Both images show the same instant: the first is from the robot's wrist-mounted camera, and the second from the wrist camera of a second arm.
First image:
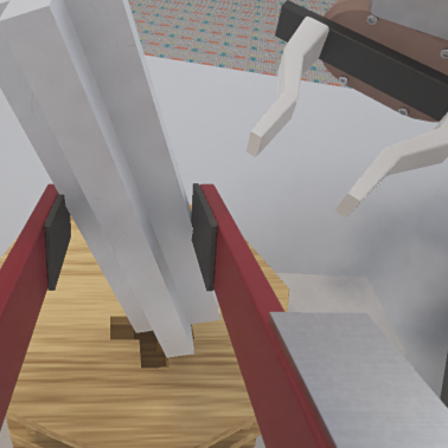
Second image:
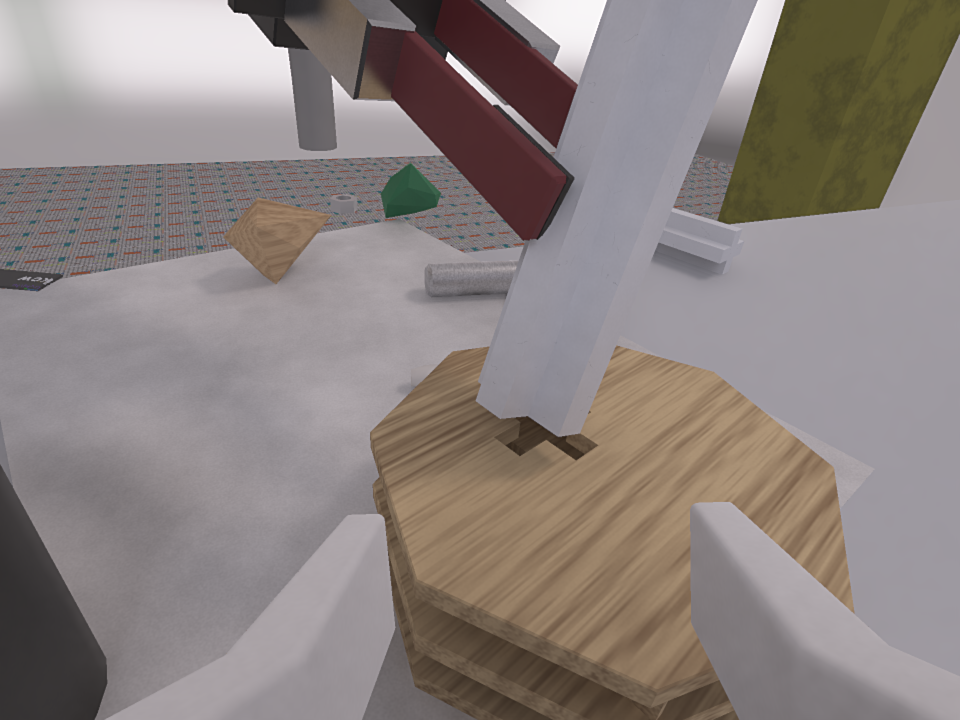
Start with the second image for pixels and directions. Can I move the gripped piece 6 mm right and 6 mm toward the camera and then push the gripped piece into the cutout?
No. That move goes the wrong way. Tilt the gripped piece's top 11° left and 17° toward the camera, pivoting on its lower end. Turn it 3° counterclockwise, as seen from its top. Move the gripped piece 6 mm right and 6 mm away from the camera. Then guide it straight in.

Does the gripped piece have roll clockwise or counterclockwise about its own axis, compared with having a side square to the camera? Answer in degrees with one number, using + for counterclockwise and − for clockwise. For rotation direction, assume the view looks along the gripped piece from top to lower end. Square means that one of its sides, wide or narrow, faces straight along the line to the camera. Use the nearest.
-35
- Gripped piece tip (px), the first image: (176, 314)
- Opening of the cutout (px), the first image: (151, 327)
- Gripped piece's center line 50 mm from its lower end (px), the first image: (140, 229)
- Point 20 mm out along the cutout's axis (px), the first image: (156, 296)
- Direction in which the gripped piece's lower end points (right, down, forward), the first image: [0.29, 0.74, 0.61]
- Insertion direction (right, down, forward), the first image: [-0.06, 0.79, 0.61]
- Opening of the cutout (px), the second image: (544, 424)
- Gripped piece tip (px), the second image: (526, 406)
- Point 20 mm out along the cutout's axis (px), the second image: (553, 368)
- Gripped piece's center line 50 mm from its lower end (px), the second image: (590, 234)
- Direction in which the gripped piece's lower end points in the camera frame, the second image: [-0.31, 0.91, 0.29]
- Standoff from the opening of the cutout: 10 mm
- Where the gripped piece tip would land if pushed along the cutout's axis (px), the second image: (522, 434)
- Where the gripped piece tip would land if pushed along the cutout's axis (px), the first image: (173, 329)
